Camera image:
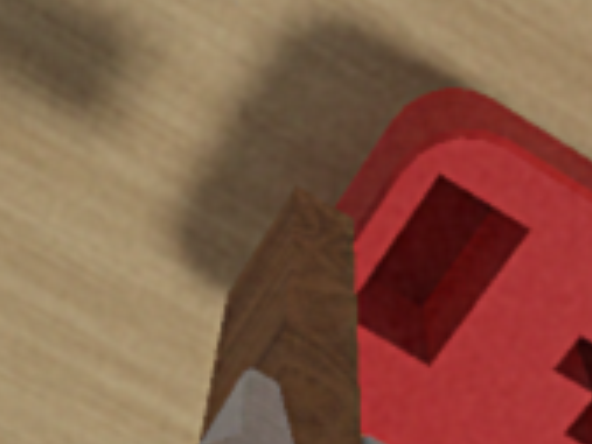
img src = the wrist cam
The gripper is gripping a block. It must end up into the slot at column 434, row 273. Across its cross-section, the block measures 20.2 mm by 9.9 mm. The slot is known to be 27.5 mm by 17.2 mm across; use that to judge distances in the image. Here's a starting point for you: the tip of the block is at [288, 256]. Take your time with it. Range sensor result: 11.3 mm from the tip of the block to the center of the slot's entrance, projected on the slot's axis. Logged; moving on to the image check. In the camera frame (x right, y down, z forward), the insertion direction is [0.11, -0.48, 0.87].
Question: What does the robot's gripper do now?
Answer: Move the block 22 mm right and 8 mm away from the camera. Then slide it straight in.
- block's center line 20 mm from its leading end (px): [284, 304]
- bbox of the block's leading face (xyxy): [232, 189, 347, 319]
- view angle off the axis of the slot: 20°
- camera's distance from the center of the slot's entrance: 22.8 cm
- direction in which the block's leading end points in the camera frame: [0.10, -0.48, 0.87]
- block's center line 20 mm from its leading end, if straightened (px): [284, 304]
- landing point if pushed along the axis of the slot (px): [291, 232]
